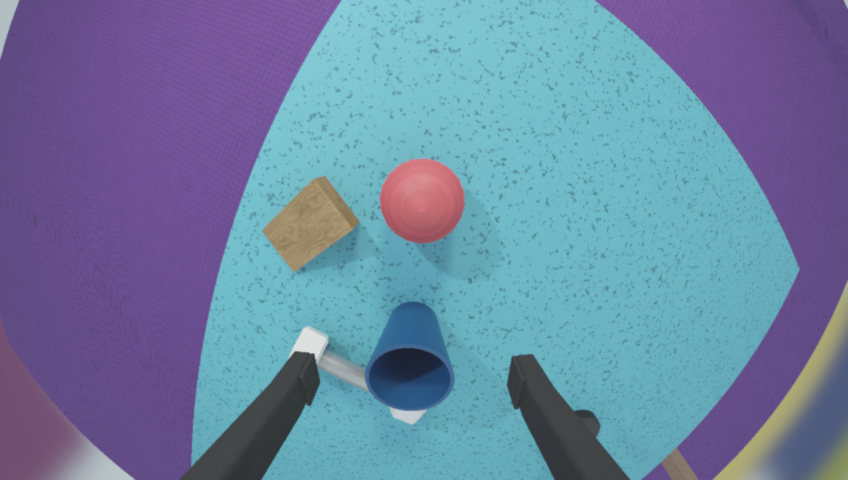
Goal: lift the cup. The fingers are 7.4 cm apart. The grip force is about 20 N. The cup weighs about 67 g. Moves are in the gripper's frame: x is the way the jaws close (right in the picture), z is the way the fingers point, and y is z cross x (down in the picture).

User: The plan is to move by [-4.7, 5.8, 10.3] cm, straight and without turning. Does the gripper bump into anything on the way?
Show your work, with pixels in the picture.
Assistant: Path of the gripper's tip: [412, 372] to [355, 344]
Height above the table: 21.2 cm to 10.9 cm
Nothing is in the way.
Answer: No.
